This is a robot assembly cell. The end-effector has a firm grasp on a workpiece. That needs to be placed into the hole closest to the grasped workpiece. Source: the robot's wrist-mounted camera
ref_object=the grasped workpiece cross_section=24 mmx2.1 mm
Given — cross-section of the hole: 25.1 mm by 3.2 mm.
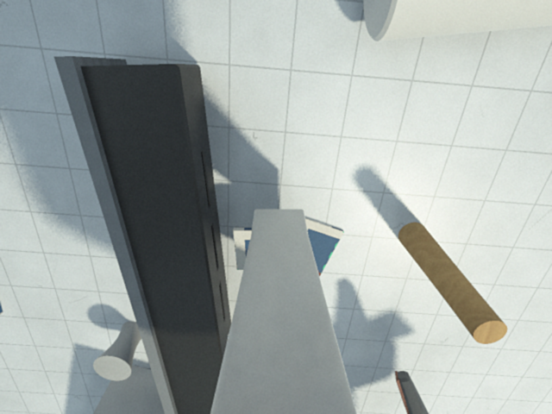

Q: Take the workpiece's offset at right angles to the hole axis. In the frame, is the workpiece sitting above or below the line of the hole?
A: Below
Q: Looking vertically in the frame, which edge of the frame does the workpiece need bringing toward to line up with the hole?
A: The top edge
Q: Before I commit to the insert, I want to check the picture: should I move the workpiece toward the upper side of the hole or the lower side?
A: Move it toward the upper side in the picture.
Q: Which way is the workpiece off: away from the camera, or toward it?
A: toward
